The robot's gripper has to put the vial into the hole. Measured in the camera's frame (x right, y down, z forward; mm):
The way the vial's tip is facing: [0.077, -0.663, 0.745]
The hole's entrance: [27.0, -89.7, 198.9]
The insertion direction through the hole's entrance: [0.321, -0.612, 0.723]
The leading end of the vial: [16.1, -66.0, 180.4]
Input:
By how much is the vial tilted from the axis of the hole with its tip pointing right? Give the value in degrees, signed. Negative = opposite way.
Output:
-14.3

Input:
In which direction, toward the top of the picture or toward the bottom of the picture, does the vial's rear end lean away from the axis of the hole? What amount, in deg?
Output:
Down, 1.4°

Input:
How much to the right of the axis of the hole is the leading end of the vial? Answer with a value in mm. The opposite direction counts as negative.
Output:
-0.8

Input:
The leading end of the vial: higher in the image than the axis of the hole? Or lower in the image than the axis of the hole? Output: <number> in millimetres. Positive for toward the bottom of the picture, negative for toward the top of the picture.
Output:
6.1
